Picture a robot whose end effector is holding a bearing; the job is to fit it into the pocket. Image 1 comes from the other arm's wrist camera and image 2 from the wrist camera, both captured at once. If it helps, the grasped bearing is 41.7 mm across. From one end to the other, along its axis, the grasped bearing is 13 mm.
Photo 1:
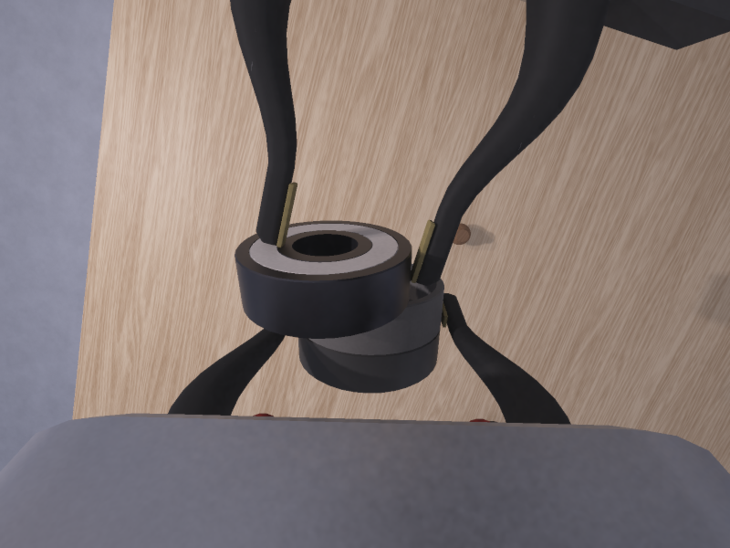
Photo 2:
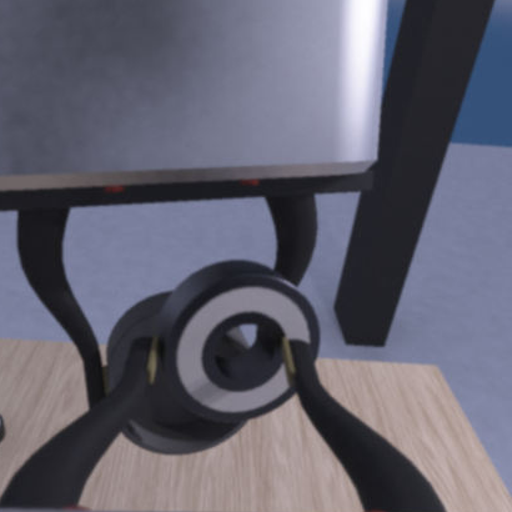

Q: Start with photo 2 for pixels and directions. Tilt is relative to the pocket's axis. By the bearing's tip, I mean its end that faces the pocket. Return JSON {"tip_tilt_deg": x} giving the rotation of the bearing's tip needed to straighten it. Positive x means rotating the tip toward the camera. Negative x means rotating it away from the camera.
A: {"tip_tilt_deg": 4.9}
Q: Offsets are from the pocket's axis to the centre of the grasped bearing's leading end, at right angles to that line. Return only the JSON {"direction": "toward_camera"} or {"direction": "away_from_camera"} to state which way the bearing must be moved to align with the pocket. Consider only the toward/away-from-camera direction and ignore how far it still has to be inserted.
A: {"direction": "away_from_camera"}
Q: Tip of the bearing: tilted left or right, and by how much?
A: Left by 2.8°
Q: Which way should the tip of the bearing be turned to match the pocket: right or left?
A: Right
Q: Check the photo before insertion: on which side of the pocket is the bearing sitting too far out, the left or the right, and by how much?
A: The right, 18.2 mm
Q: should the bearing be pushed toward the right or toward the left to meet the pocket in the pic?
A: toward the left
